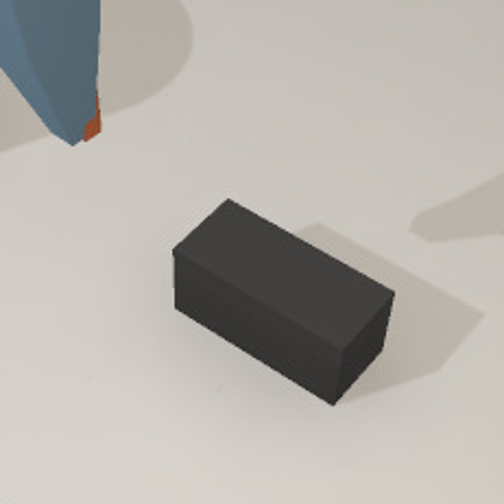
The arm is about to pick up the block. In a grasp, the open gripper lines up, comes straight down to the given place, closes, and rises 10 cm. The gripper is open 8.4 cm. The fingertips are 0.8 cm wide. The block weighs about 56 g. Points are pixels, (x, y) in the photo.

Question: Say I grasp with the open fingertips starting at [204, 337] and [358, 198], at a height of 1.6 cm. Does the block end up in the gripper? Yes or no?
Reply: Yes
